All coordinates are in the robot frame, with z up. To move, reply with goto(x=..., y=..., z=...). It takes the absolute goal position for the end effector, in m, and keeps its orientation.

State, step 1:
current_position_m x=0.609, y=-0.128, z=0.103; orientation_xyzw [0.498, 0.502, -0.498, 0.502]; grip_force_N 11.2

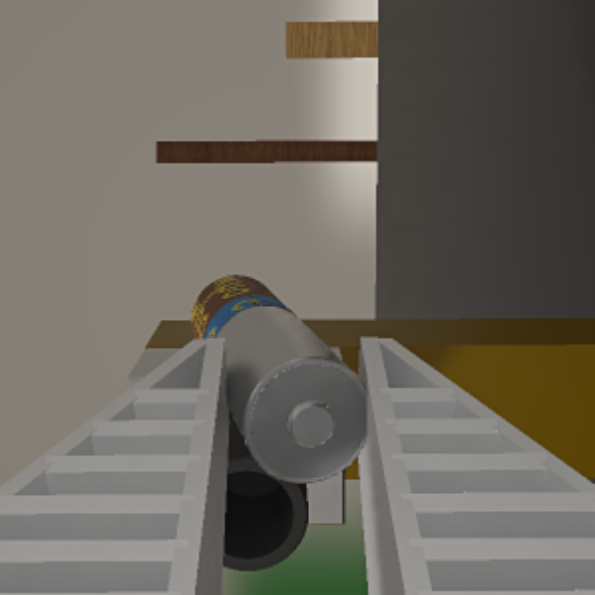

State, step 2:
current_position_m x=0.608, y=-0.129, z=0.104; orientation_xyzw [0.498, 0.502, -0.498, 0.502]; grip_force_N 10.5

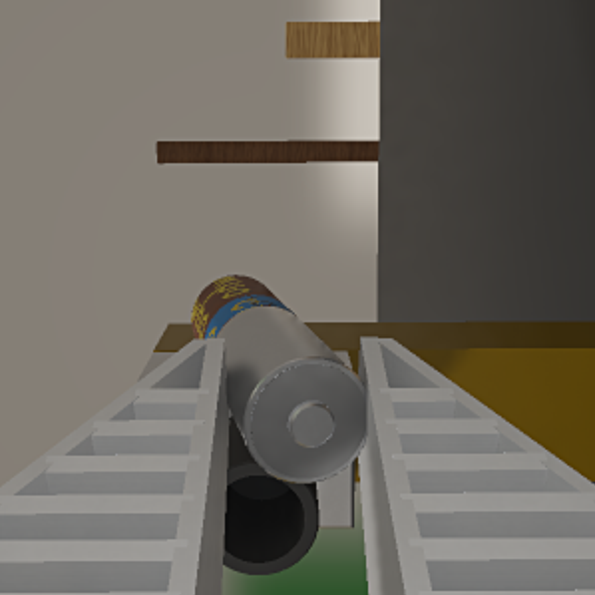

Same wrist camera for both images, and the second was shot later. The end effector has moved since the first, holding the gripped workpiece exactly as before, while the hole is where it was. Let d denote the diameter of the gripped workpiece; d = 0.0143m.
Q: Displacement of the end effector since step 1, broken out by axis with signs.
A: x=-0.001, y=-0.001, z=0.001
